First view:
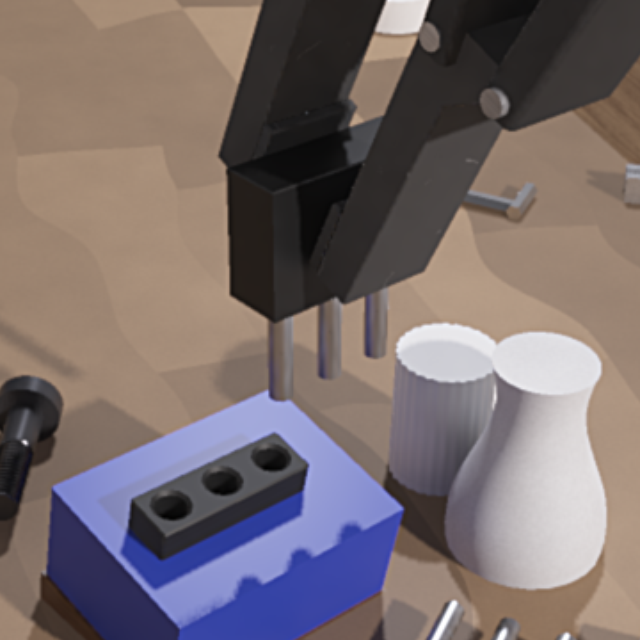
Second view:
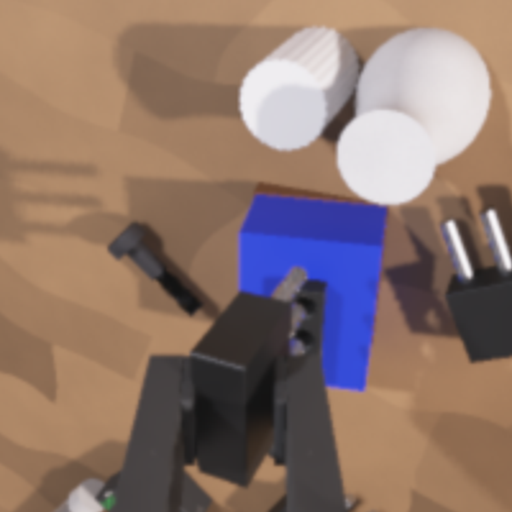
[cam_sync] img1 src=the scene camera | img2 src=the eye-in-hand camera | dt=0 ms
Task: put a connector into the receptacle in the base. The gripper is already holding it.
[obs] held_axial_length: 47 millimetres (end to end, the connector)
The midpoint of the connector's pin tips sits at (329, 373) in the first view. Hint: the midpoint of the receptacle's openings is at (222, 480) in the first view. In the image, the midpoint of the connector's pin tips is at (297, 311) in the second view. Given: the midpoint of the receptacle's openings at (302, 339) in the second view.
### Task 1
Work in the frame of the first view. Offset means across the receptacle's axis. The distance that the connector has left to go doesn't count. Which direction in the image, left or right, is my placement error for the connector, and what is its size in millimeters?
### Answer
Right, 16 mm
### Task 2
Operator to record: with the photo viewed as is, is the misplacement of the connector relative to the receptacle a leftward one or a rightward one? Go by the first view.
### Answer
Rightward
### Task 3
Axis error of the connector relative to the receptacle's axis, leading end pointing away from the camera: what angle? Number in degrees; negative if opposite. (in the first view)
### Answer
-9
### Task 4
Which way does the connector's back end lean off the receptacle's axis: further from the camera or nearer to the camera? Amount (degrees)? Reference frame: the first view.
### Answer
9 degrees further
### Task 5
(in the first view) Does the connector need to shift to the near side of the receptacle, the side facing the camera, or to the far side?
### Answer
near
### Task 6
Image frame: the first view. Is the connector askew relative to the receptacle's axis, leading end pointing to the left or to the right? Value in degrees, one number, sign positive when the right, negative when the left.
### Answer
9
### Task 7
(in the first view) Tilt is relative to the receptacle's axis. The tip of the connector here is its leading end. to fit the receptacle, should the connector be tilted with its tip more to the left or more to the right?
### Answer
left
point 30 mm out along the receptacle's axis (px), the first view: (240, 366)
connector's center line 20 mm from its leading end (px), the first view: (329, 284)
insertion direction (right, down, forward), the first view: [-0.21, 0.74, 0.64]
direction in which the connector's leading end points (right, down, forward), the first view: [-0.05, 0.85, 0.53]
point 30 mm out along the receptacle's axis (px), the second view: (286, 404)
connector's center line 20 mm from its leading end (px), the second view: (268, 354)
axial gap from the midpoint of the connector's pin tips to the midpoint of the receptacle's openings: 18 mm
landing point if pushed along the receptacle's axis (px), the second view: (307, 276)
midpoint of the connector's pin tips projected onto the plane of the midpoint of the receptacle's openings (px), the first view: (315, 438)
